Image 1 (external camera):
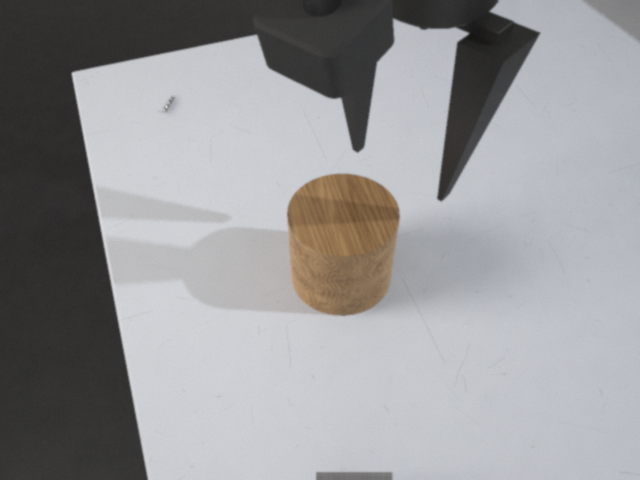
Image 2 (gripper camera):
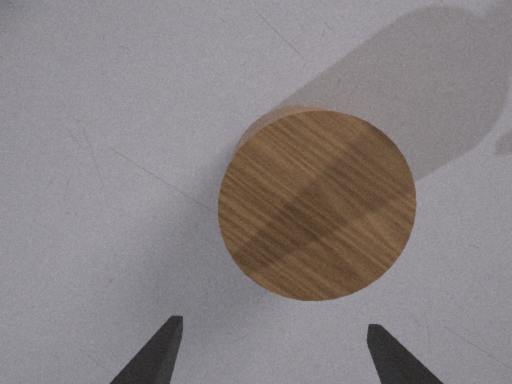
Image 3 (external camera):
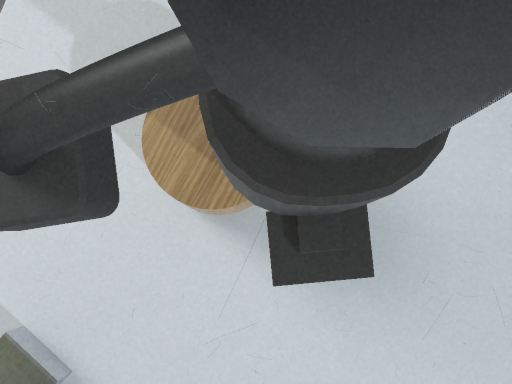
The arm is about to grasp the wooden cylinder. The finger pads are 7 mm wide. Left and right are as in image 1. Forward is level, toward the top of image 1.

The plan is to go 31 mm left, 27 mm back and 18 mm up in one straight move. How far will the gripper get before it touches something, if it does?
All the way
